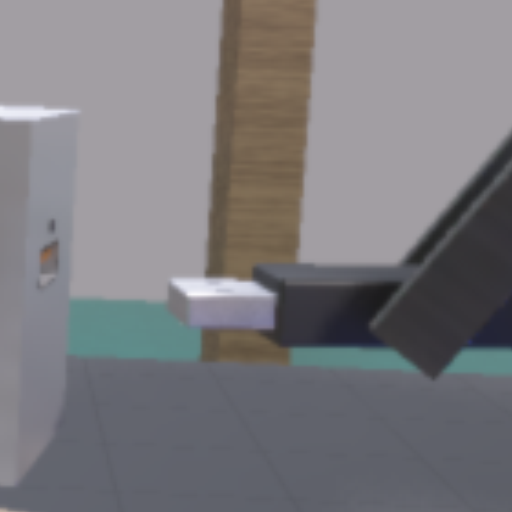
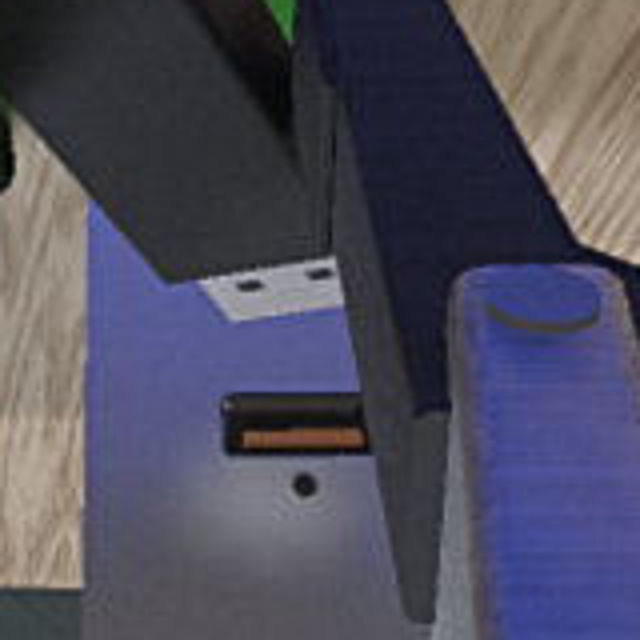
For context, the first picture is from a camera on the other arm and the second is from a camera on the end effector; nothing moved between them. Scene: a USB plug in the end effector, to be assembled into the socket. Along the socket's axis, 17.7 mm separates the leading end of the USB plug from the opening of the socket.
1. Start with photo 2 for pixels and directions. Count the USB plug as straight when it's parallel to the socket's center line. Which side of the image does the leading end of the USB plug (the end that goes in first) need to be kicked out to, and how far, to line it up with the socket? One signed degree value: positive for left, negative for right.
18°
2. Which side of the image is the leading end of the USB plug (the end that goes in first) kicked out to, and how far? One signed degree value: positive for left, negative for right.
-18°
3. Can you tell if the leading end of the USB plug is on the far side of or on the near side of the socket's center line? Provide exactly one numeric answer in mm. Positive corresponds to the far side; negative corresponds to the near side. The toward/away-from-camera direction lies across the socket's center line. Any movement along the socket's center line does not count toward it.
+4.0
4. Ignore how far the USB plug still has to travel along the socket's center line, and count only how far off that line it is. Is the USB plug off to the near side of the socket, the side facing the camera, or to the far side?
far
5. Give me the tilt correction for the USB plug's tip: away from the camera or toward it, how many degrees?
Toward the camera, 3°
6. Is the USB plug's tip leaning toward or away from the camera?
It's leaning away from the camera.
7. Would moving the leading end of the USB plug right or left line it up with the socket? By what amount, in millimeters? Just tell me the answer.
0.4 mm right
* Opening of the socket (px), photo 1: (49,263)
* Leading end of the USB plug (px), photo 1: (176,302)
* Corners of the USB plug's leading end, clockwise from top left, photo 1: (167,279), (187,294), (185,327), (166,311)
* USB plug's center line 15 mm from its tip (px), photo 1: (285,304)
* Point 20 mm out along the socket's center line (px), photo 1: (195,274)
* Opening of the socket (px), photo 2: (302,424)
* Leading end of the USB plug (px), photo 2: (306,284)
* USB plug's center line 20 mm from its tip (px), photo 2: (220,162)
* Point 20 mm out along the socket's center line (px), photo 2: (309,319)
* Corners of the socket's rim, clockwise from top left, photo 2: (224,397), (377,394), (381,452), (226,454)
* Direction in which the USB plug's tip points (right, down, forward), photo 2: [0.38, 0.47, 0.79]
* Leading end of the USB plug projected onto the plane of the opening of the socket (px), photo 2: (299,379)
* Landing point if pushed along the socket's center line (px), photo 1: (47,292)
